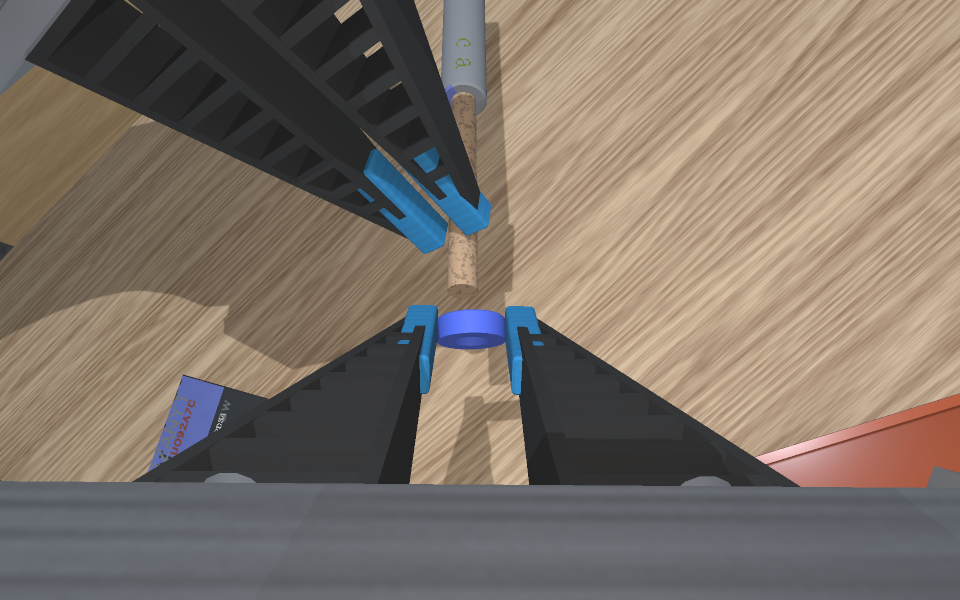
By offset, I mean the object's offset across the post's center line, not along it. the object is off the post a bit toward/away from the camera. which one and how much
away, 1.5 mm

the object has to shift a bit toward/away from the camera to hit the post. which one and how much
toward, 1.5 mm

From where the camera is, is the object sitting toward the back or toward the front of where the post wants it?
back

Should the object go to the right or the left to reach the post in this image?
The left

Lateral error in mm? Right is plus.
1.9 mm

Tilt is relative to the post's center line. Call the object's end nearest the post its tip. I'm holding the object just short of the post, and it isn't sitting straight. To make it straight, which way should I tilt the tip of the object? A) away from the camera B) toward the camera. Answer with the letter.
A
